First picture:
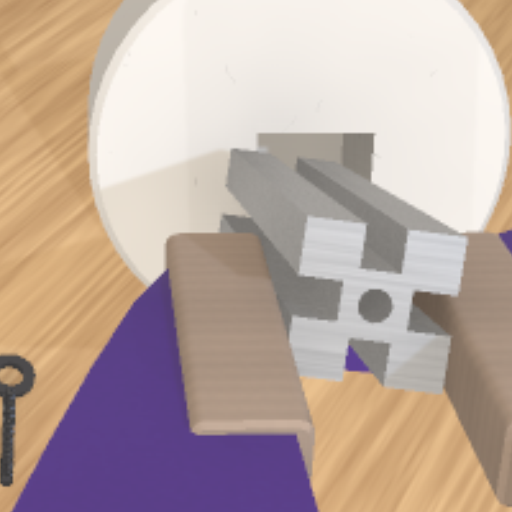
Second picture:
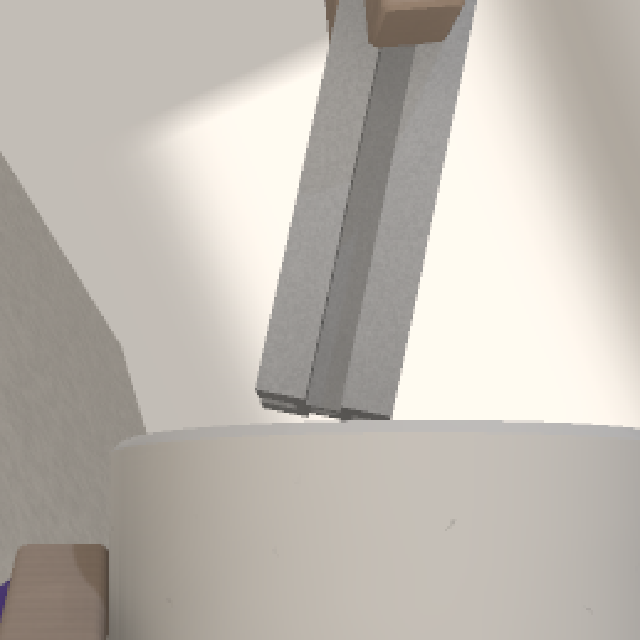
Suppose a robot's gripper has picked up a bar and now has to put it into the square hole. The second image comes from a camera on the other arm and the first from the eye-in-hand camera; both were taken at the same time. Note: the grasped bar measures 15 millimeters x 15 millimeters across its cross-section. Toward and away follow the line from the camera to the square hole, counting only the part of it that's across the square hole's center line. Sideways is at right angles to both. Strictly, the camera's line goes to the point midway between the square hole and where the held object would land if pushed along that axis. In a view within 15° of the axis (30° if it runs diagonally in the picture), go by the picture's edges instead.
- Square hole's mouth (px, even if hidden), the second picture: (342, 443)
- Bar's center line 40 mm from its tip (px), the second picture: (393, 80)
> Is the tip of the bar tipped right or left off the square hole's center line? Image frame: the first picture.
Left
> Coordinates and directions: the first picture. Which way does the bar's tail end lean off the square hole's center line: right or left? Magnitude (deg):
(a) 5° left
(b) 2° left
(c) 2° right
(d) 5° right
d
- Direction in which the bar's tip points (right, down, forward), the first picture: [-0.01, -0.09, 1.00]
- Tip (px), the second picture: (323, 412)
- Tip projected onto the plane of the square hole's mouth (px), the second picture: (323, 447)
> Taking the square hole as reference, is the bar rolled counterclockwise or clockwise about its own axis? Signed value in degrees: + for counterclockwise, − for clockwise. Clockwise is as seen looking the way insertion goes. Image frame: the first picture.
-8
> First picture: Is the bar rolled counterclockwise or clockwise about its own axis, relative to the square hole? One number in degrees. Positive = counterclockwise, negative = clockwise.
-8
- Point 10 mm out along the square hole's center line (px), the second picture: (342, 352)
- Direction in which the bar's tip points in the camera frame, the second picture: [-0.21, 0.97, -0.09]
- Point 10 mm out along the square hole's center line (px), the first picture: (326, 213)
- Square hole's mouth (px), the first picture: (312, 188)
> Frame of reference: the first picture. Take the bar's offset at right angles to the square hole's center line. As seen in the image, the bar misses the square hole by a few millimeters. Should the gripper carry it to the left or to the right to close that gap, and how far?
To the right, 6 mm
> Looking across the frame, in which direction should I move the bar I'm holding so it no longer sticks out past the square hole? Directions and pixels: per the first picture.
To the right.
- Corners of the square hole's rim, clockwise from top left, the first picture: (257, 133), (374, 132), (366, 241), (252, 242)
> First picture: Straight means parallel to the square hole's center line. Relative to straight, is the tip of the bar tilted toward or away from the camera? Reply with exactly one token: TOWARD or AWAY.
AWAY
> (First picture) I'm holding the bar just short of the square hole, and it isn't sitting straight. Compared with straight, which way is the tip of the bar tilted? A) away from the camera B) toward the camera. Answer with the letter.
A
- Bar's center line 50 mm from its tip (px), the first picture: (354, 285)
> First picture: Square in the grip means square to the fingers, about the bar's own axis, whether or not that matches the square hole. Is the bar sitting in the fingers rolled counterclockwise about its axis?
No
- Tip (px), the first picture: (275, 207)
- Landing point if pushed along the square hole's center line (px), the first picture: (271, 197)
